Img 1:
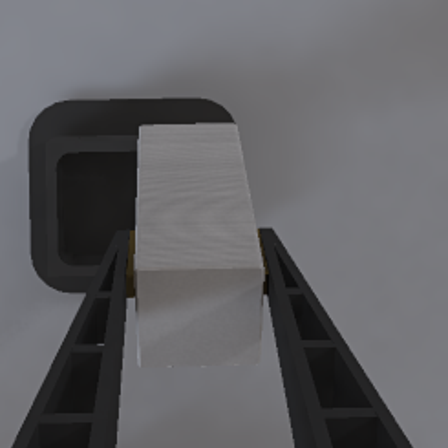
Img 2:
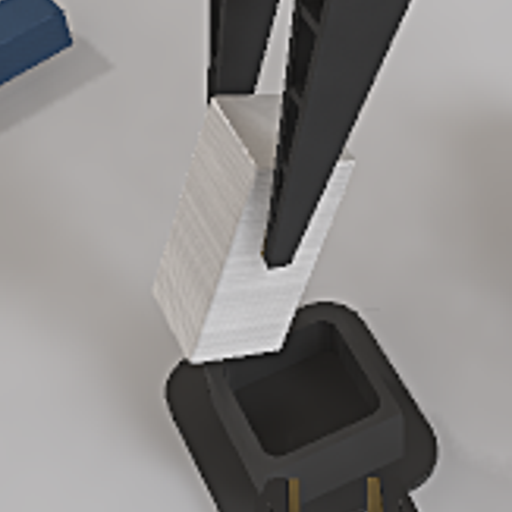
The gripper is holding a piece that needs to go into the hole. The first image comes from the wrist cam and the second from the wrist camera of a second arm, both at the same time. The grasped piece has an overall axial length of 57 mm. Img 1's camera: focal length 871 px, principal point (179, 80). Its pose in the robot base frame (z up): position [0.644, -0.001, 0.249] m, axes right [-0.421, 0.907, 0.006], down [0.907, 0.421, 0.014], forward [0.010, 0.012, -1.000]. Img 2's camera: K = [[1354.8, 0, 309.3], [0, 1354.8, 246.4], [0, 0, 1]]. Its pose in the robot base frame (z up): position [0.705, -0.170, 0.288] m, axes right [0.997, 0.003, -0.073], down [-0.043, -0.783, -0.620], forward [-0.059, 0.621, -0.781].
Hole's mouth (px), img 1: (113, 208)
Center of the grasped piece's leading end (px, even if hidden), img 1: (188, 166)
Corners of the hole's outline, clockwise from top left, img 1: (55, 152), (169, 150), (171, 264), (58, 266)
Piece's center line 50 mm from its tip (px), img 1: (197, 295)
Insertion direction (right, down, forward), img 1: [-0.01, -0.01, 1.00]
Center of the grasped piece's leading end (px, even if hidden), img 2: (215, 320)
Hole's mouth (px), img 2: (300, 386)
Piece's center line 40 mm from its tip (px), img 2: (261, 190)
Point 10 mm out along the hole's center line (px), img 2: (297, 362)
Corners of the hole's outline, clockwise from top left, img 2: (217, 364), (329, 315), (386, 408), (269, 462)
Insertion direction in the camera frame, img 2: [0.07, 0.62, 0.78]
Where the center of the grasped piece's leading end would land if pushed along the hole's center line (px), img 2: (221, 345)
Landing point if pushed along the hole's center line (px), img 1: (187, 161)
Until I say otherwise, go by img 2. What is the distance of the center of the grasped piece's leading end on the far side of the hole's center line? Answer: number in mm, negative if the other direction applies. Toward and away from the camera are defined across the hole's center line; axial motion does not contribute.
15.4
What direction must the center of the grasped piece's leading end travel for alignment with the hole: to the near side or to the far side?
Near side
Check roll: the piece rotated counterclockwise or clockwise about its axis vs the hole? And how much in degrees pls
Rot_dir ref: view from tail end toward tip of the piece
0°
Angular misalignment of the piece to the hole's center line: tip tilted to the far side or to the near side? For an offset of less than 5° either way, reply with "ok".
Near side
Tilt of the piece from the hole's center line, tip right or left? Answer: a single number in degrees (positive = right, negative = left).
-23
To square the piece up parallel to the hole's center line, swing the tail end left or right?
Left
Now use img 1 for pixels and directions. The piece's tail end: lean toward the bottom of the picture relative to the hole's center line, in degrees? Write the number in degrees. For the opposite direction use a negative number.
24
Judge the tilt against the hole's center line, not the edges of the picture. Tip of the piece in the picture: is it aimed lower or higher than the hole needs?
higher
